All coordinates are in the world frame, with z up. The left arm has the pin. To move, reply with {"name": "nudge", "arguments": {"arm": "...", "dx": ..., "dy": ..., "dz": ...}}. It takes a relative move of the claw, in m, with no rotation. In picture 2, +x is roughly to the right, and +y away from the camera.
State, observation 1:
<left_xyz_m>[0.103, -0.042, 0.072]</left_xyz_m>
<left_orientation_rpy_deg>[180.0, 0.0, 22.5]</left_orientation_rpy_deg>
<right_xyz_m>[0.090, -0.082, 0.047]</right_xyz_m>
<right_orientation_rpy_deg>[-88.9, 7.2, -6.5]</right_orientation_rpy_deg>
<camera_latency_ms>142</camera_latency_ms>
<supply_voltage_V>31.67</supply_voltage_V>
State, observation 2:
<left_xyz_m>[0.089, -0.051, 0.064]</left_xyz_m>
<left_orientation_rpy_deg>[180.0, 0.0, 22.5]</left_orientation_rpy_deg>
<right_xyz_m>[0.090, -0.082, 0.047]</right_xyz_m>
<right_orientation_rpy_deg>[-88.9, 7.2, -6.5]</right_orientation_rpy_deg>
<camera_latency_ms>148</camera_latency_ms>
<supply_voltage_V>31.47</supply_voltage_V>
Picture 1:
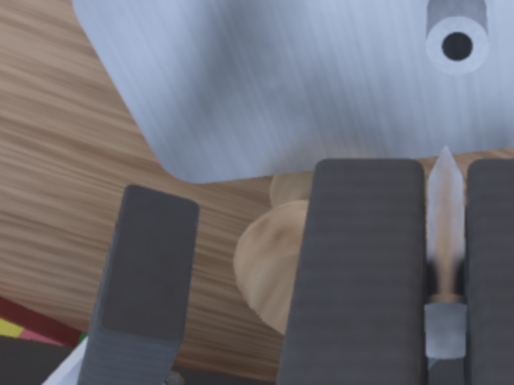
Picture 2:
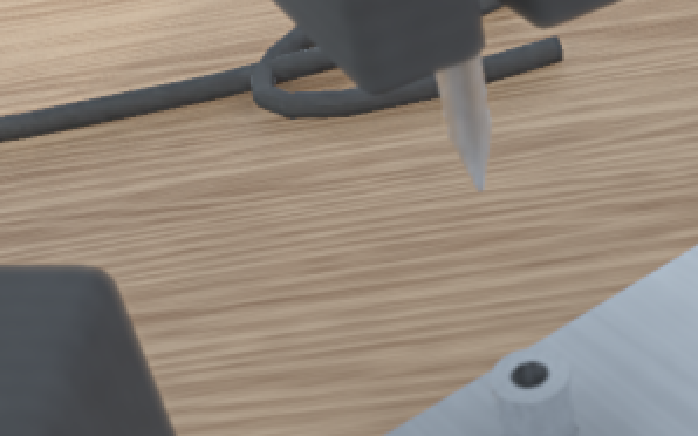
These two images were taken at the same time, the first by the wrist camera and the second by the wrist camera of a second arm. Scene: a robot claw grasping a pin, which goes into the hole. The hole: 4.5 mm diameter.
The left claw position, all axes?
[0.089, -0.051, 0.064]

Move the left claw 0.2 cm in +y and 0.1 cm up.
{"name": "nudge", "arguments": {"arm": "left", "dx": 0.000, "dy": 0.002, "dz": 0.001}}

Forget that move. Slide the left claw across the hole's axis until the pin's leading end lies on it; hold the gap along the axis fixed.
{"name": "nudge", "arguments": {"arm": "left", "dx": 0.002, "dy": 0.000, "dz": 0.000}}
